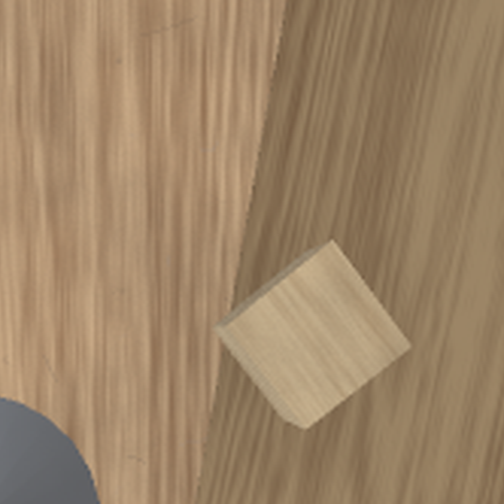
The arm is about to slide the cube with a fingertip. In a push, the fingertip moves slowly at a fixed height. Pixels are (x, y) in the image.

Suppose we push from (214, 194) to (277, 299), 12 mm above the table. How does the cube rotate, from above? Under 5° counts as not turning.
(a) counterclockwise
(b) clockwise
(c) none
c
